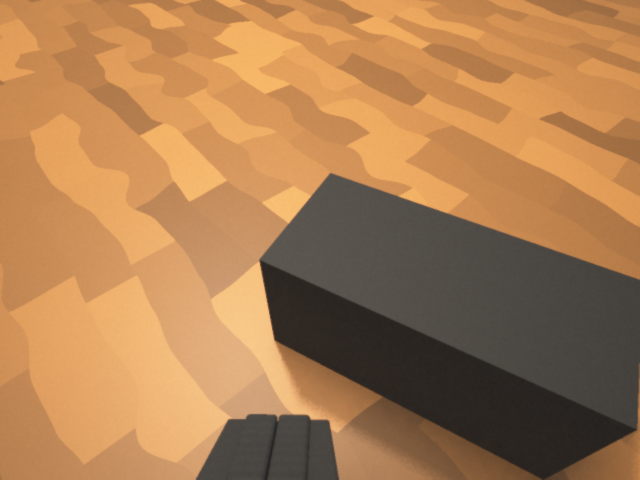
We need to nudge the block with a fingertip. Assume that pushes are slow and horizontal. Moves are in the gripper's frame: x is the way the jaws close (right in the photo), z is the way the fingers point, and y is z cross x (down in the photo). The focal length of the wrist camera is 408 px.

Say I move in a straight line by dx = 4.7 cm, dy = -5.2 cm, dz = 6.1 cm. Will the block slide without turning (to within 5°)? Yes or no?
No

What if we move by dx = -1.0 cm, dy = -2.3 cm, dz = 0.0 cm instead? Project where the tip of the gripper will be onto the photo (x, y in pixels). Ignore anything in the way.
[234, 355]

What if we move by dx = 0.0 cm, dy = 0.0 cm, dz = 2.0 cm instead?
[286, 401]
